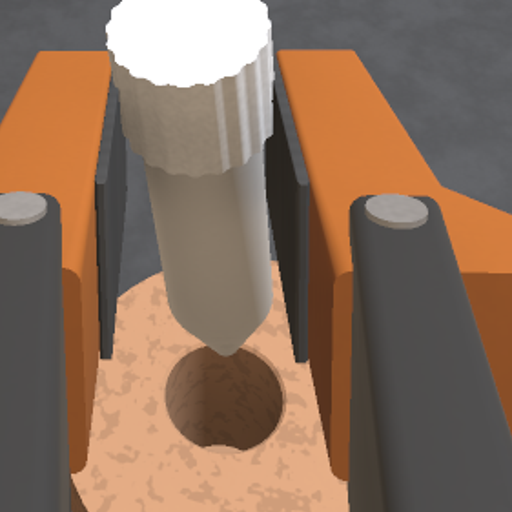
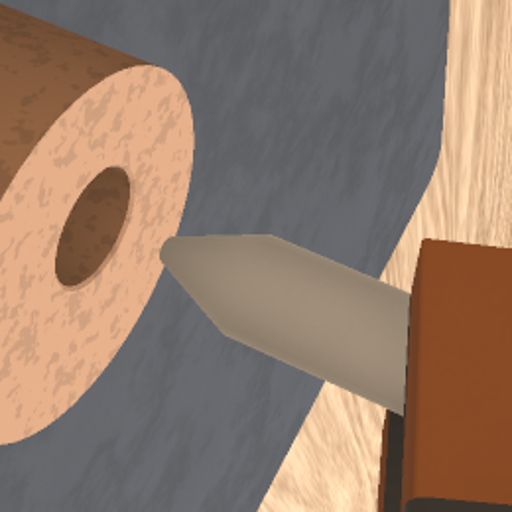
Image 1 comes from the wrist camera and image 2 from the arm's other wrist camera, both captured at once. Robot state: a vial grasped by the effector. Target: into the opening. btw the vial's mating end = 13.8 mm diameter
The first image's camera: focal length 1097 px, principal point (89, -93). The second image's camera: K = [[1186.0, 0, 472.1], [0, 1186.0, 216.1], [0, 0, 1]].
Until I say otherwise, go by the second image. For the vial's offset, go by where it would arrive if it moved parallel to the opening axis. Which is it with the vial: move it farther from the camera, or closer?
Move it closer to the camera, 1.2 mm.

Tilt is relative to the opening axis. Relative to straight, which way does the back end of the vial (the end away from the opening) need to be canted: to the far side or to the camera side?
Far side

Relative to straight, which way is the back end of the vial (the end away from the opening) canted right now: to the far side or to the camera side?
Camera side

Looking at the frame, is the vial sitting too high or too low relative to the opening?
Too high
